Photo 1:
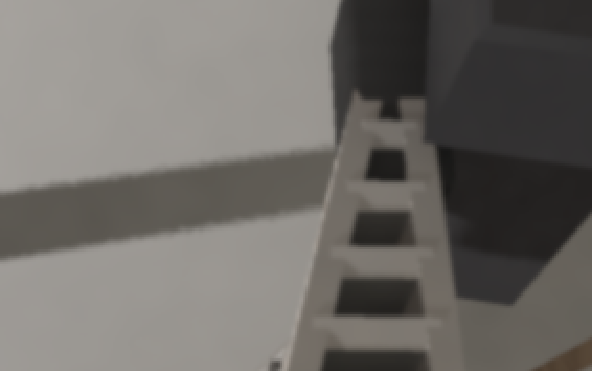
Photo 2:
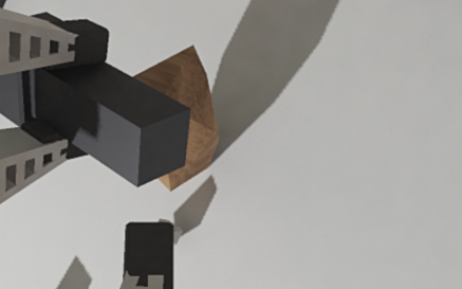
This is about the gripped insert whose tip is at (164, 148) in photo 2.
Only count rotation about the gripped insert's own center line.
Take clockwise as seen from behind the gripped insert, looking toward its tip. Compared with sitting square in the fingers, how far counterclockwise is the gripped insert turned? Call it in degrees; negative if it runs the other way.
-8
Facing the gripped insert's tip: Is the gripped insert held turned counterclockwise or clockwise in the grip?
counterclockwise
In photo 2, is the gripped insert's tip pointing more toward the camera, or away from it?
toward
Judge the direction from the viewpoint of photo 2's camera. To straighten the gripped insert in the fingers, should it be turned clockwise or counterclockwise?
clockwise
